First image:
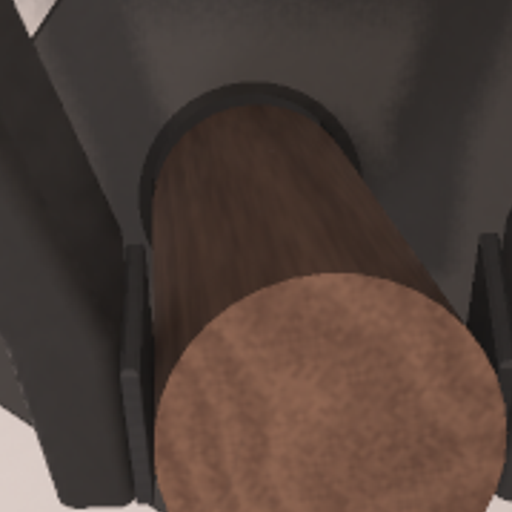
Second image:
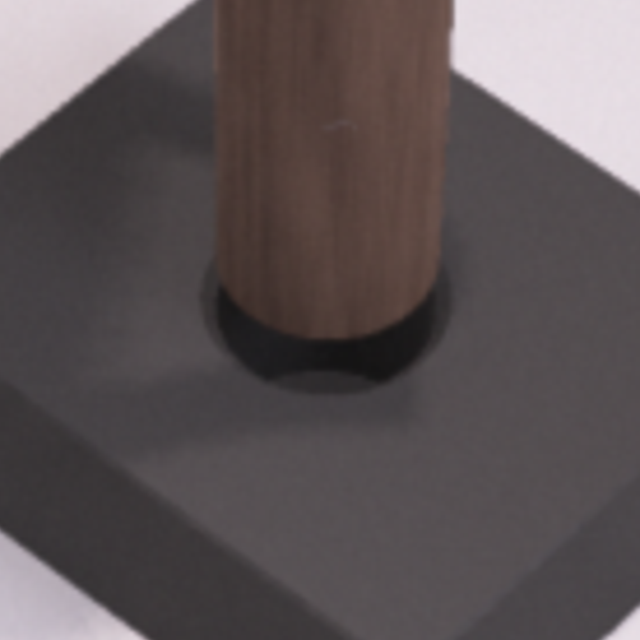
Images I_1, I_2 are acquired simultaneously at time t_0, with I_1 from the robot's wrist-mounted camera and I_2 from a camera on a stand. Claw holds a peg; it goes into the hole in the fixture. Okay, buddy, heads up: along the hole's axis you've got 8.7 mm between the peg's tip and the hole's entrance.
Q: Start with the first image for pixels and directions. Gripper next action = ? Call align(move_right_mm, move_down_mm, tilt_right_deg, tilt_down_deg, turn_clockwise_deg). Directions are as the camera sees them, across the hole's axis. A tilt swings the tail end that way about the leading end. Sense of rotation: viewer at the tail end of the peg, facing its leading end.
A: align(0.0, 0.0, 0, 0, 0)
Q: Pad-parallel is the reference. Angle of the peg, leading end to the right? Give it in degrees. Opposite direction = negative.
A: -3.3
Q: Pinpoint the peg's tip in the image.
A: [254, 208]
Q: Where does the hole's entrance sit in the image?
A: [251, 197]
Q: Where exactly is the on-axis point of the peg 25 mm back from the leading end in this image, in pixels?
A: [267, 248]
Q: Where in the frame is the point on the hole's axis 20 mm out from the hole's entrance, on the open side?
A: [260, 225]
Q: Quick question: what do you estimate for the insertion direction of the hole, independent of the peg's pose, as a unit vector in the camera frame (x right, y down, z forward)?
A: [0.01, -0.35, 0.94]
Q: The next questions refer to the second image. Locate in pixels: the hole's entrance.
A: [326, 298]
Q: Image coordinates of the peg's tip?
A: [327, 252]
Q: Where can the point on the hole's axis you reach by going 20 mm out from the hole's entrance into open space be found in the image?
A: [329, 192]
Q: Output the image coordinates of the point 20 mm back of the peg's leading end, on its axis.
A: [330, 144]
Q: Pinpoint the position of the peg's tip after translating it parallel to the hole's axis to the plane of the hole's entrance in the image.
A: [326, 298]
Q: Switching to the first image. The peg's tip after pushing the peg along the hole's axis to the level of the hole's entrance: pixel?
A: [251, 196]
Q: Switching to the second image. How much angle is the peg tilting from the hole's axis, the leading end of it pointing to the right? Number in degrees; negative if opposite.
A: 0.0
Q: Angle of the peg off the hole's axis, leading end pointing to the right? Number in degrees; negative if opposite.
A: 0.0
